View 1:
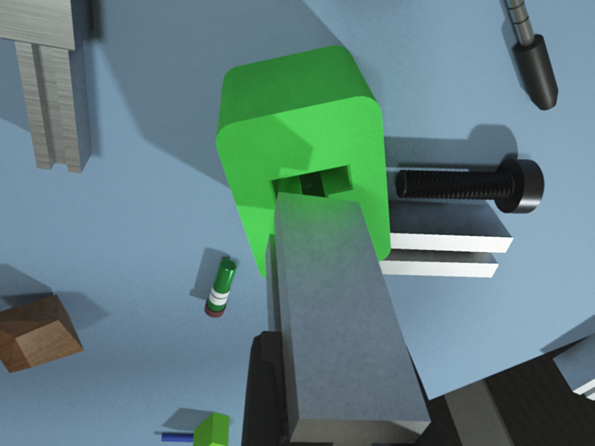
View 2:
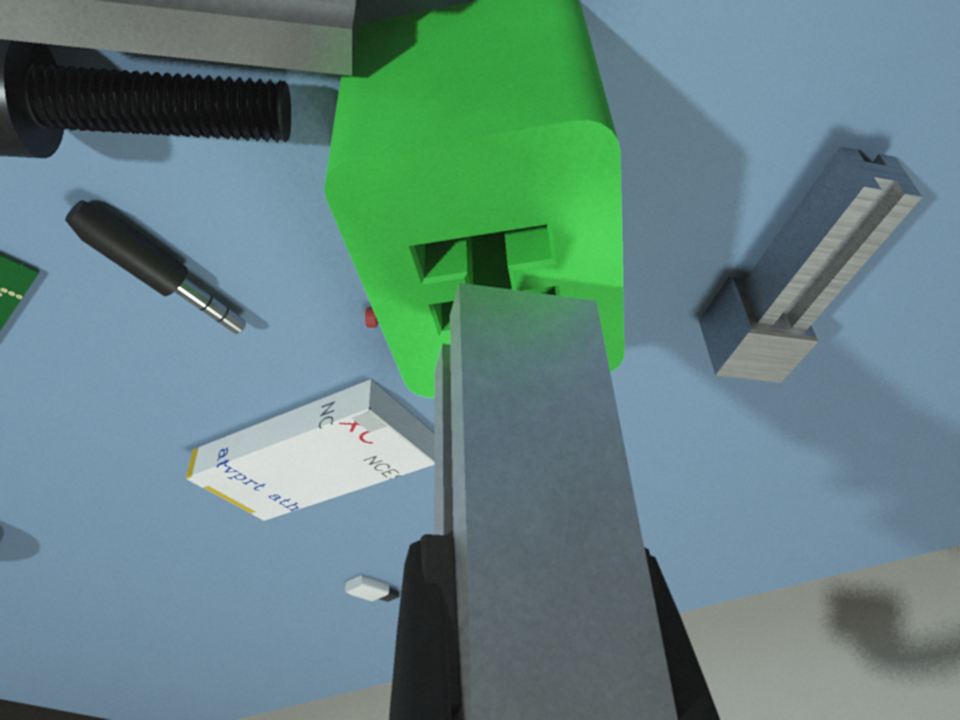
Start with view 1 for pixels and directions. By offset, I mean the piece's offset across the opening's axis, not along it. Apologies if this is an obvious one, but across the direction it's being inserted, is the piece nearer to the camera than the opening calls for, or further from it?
nearer

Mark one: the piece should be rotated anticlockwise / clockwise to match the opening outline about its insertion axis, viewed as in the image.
anticlockwise

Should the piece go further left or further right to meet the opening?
right

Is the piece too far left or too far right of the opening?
left

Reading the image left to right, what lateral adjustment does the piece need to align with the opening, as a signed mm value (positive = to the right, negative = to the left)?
+3.9 mm
